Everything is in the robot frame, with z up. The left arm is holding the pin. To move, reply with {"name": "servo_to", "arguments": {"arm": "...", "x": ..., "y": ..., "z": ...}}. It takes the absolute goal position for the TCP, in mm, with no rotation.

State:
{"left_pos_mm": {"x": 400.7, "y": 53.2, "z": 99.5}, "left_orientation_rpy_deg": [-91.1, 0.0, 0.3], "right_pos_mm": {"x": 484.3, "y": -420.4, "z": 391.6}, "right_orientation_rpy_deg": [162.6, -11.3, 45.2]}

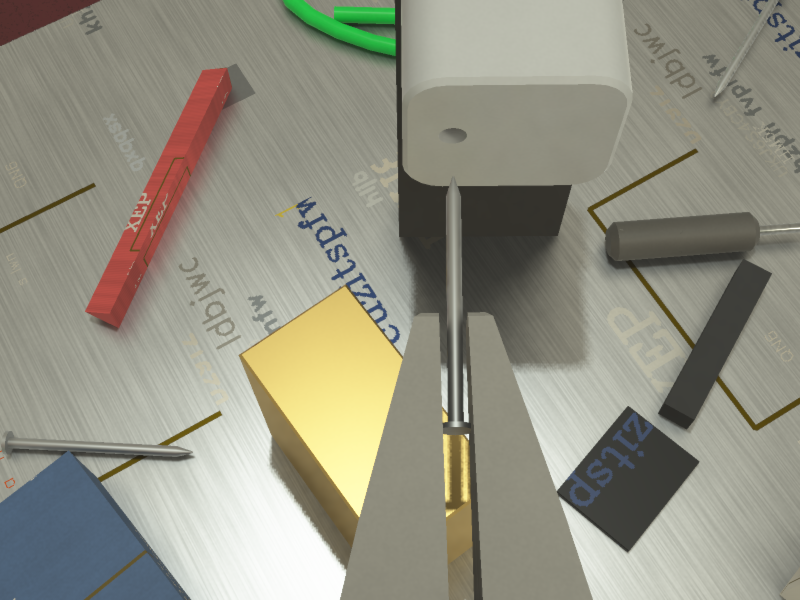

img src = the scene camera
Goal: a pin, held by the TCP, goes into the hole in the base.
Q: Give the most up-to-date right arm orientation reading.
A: [162.6, -11.3, 45.2]
